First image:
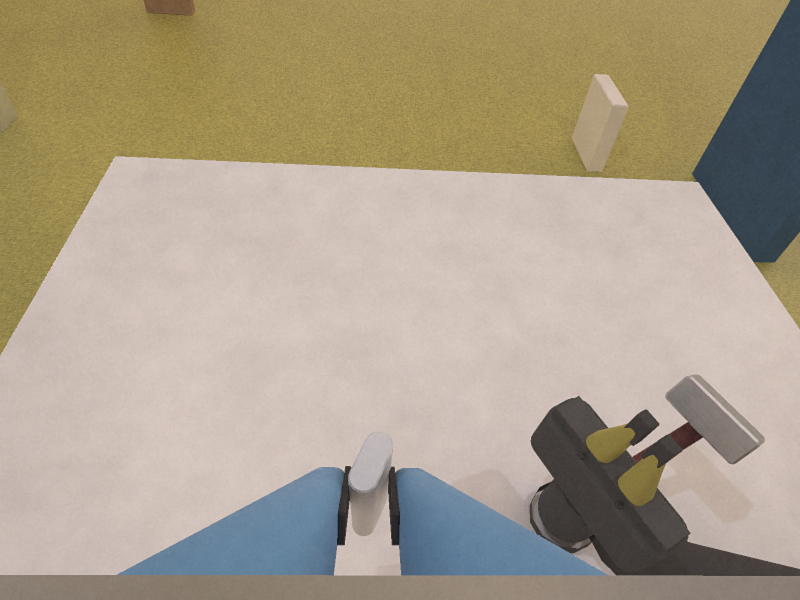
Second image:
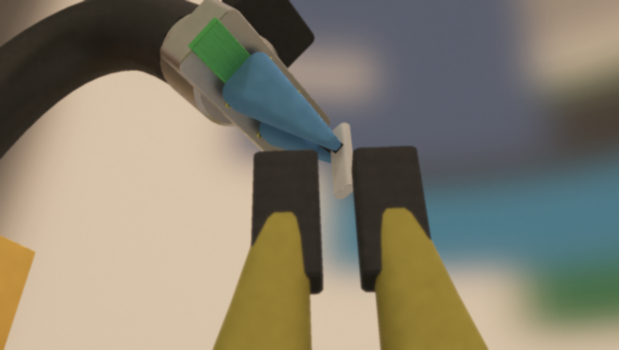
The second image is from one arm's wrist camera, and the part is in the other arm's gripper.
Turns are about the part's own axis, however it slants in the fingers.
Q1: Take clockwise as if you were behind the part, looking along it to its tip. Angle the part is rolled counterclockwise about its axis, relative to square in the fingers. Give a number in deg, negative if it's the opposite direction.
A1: -24
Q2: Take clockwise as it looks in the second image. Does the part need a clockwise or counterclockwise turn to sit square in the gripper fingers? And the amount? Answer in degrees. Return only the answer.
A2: clockwise, 24°
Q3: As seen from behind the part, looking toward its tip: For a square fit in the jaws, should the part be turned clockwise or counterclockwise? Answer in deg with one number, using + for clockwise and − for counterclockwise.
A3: -24
